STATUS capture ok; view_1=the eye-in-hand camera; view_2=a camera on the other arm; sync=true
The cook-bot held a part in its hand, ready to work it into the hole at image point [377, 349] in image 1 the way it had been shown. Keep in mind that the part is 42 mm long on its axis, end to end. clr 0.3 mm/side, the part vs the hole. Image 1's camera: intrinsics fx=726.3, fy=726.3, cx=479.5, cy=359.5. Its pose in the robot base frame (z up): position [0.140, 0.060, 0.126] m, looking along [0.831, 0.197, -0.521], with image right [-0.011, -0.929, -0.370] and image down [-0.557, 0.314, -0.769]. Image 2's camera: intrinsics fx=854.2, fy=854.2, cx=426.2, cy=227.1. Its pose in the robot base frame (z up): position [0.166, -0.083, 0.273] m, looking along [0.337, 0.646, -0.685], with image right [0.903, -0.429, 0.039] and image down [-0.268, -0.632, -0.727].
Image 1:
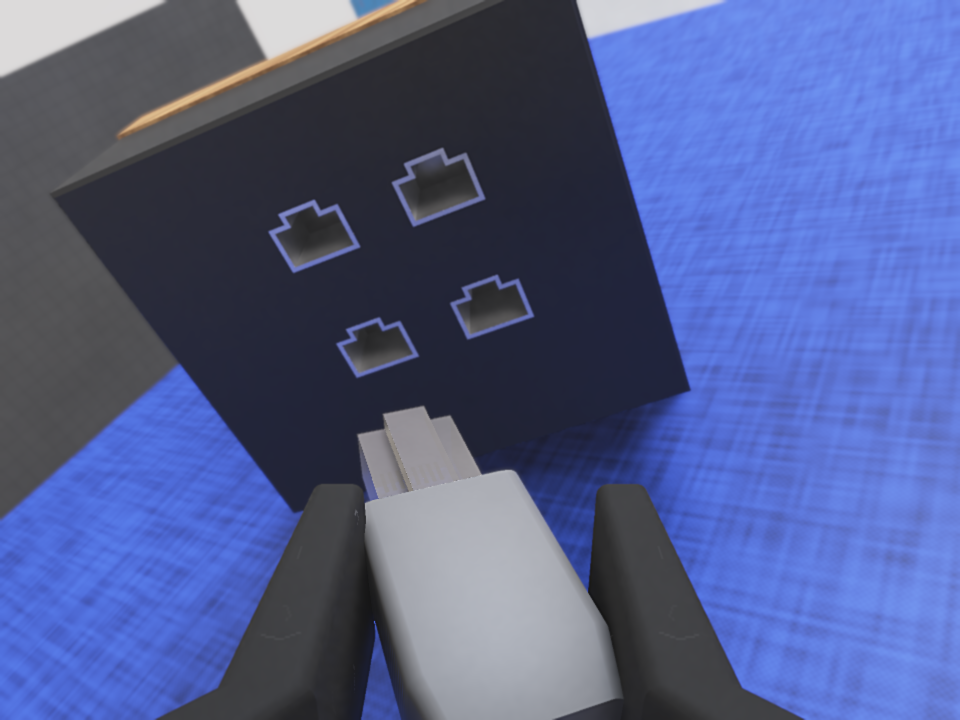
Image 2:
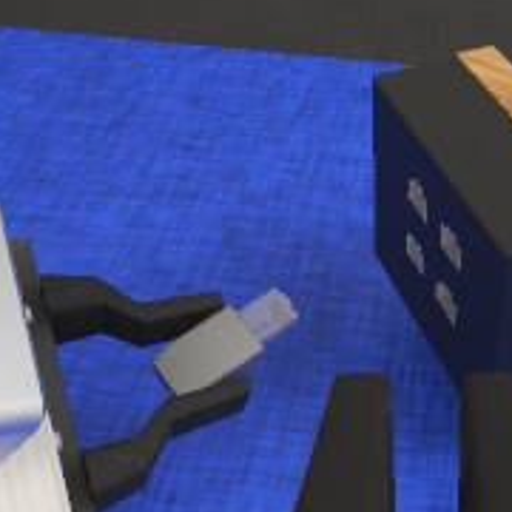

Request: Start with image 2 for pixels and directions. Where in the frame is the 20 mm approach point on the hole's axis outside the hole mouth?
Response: (362, 270)
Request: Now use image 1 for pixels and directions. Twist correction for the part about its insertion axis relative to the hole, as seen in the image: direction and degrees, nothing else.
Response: counterclockwise 22°
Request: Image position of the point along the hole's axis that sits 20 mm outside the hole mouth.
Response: (365, 411)
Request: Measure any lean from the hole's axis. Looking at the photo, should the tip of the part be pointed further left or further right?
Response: It should be pointed further right.
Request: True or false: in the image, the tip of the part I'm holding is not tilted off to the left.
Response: False
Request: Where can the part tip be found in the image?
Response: (405, 445)
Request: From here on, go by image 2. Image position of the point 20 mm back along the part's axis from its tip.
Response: (232, 342)
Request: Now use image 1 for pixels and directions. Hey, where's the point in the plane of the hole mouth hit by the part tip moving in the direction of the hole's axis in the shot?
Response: (426, 260)
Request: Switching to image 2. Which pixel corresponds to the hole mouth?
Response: (415, 254)
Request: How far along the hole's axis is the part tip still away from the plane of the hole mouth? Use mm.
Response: 52 mm
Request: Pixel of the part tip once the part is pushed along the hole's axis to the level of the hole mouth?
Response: (438, 257)
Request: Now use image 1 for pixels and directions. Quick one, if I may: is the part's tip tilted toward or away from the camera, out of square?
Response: Away
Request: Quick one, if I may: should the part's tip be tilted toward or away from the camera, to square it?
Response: Toward
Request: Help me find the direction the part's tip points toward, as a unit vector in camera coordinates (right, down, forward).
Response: [-0.33, -0.49, 0.81]
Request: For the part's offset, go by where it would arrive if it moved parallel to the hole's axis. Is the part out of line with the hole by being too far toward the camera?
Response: Yes
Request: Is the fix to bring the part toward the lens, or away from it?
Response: Away from the lens, 21 mm.
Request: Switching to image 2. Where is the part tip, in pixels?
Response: (286, 305)
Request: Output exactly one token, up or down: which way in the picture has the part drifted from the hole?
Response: down
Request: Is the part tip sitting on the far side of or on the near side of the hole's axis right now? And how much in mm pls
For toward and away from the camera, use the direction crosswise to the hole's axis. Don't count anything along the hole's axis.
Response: Near side, 22 mm
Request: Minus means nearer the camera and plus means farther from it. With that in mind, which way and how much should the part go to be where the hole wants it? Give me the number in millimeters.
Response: +22 mm
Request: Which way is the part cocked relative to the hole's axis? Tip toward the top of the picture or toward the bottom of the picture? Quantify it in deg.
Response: Up, 16°
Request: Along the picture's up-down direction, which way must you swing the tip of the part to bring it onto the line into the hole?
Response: Downward
